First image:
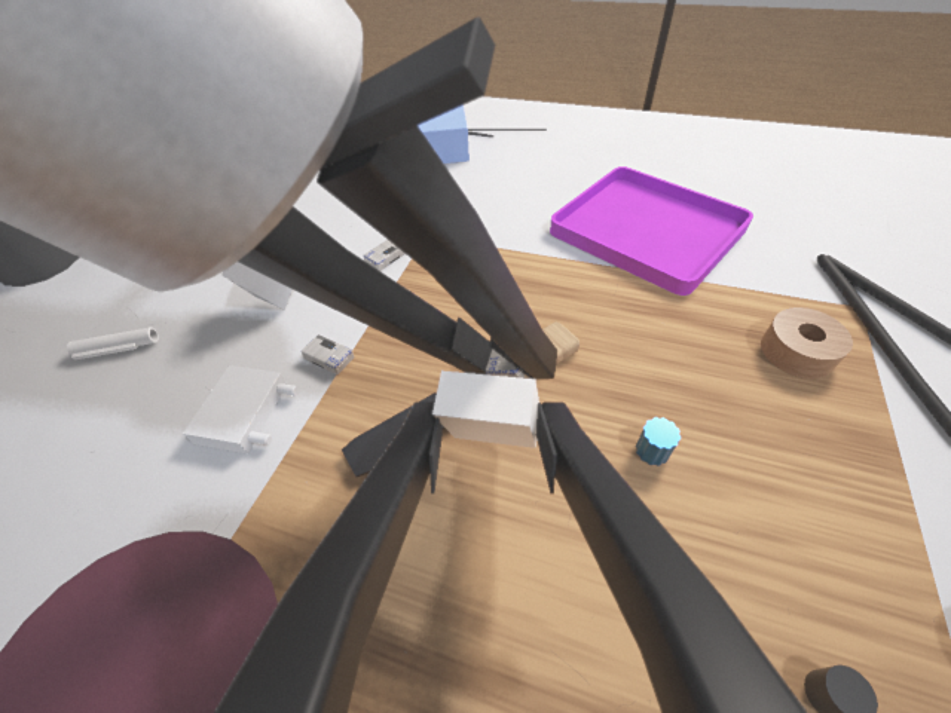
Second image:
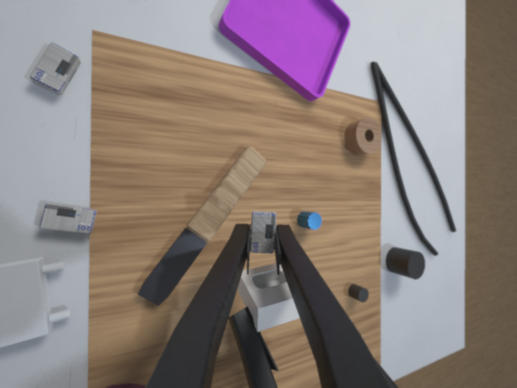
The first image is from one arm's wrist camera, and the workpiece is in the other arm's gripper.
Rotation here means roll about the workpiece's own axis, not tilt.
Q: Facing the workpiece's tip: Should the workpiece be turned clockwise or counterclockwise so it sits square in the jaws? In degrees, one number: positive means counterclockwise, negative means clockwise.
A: 0
